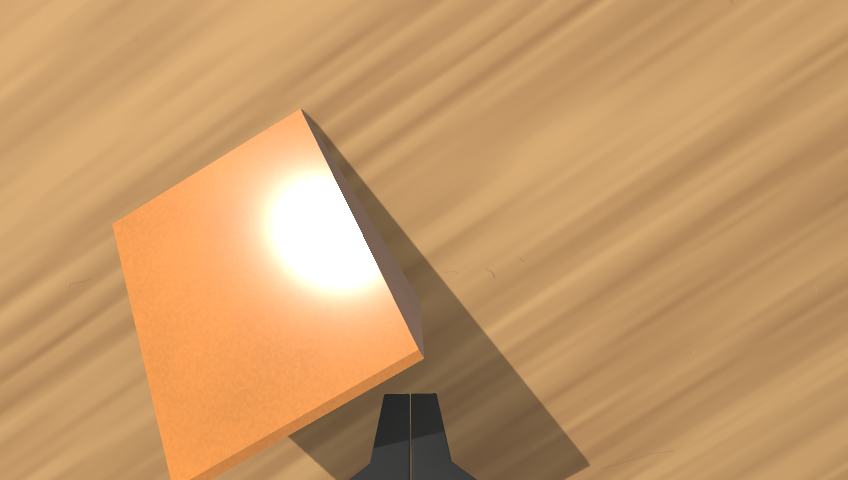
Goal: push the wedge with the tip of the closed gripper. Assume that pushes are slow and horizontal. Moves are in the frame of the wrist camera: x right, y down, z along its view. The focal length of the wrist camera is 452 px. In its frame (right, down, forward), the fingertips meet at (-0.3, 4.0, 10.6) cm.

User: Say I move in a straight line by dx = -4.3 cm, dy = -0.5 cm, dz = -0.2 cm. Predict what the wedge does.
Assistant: It slides, and turns clockwise by about 25° (seen from above).

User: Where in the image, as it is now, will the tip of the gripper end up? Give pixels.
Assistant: (225, 393)

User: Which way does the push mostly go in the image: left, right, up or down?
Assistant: left

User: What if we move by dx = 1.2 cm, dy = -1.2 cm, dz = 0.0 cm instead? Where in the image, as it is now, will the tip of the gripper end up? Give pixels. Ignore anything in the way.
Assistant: (462, 359)

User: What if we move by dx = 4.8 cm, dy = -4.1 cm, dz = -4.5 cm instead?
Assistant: (749, 233)

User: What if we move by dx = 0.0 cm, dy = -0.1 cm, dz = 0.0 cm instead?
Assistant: (410, 405)
